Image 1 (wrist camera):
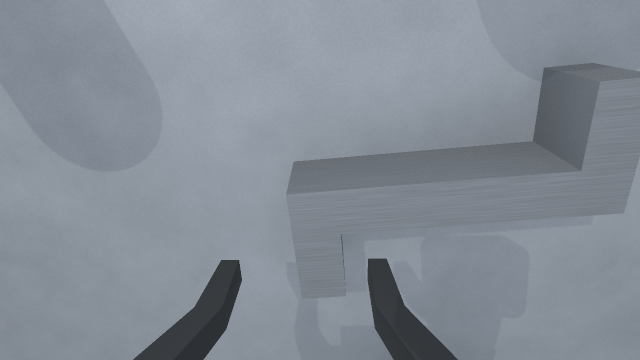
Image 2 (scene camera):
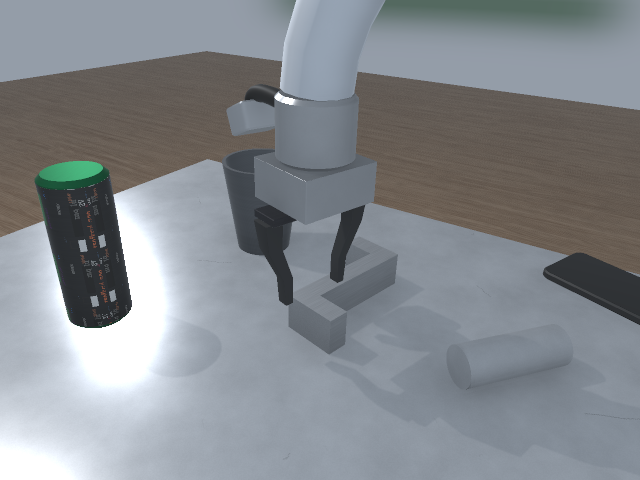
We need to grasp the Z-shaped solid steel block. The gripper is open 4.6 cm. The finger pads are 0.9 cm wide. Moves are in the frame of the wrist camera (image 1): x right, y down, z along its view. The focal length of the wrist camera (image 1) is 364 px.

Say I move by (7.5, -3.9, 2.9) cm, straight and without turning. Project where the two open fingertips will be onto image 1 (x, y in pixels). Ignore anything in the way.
(423, 167) and (529, 165)

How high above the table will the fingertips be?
0.4 cm

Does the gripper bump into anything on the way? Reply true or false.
true

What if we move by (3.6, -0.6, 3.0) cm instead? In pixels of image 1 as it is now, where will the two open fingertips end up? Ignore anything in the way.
(335, 239) and (439, 238)

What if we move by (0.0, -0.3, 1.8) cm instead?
(250, 251) and (361, 250)
